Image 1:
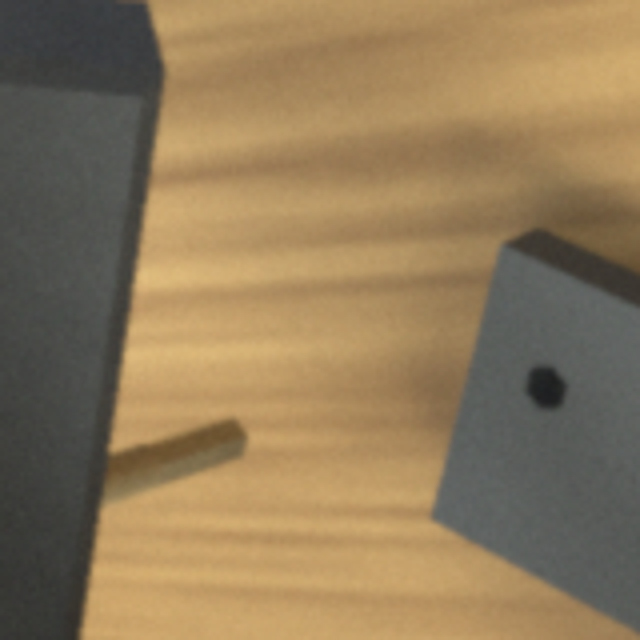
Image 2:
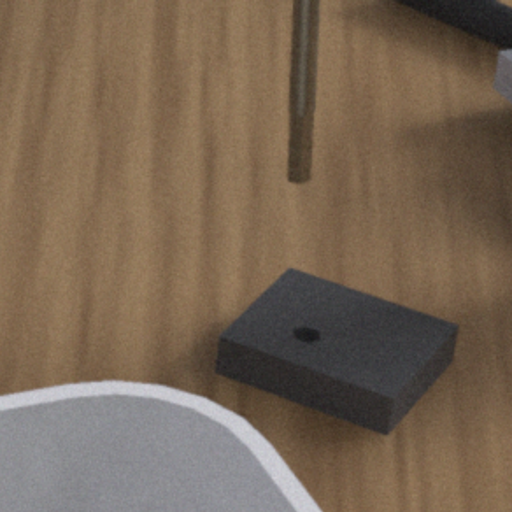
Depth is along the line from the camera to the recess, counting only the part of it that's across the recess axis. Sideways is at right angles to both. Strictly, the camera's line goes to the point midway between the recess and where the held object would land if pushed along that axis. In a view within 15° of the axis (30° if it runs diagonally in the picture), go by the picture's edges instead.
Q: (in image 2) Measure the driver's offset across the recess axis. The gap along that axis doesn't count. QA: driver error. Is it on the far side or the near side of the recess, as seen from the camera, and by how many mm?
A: Near side, 9 mm
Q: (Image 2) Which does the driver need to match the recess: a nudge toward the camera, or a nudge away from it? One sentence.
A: It needs a nudge away from the camera.
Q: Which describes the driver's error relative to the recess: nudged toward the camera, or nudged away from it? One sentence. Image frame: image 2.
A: It's nudged toward the camera.
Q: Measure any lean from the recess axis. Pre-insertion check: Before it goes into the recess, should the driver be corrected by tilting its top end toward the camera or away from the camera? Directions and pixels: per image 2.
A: Its top end should be tilted 2° toward the camera.
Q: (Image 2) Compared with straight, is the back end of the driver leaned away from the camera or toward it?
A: Away from the camera
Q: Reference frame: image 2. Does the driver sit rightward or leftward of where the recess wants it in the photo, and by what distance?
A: Leftward, 4 mm
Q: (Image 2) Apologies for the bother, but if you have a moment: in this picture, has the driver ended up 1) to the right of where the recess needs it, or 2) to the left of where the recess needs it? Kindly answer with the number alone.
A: 2
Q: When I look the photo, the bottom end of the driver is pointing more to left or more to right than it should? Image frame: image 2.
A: right
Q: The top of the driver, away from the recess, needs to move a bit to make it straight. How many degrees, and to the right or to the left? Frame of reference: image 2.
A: 4° to the right
